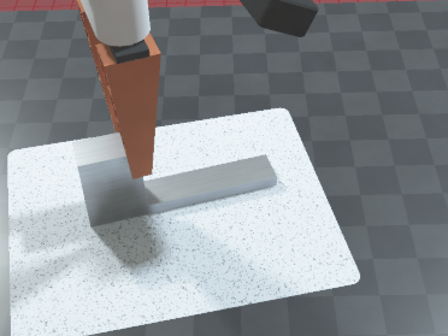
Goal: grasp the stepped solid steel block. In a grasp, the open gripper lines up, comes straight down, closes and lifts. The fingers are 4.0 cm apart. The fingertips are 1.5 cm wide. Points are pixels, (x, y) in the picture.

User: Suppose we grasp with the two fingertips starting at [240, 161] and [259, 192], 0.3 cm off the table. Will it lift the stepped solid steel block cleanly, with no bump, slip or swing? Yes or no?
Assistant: No
